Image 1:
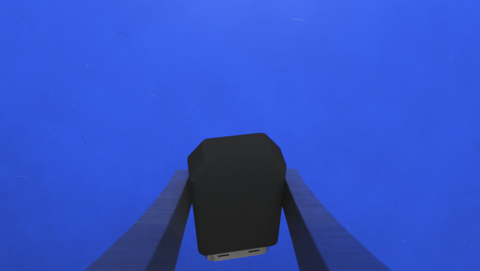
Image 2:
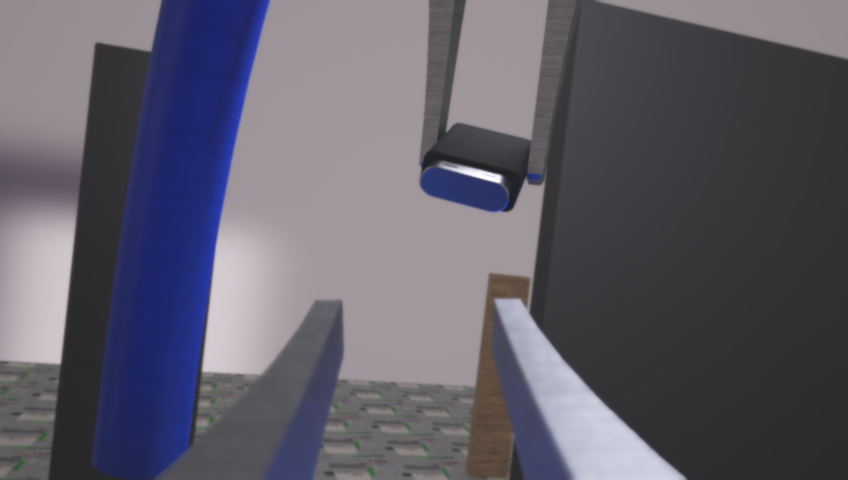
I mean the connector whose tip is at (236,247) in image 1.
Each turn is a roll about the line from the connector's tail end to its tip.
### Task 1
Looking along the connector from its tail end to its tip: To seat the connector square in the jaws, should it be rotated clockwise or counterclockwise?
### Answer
Clockwise
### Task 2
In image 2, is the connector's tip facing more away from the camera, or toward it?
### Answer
Toward
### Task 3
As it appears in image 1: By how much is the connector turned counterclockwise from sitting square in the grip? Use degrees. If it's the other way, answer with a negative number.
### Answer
+9
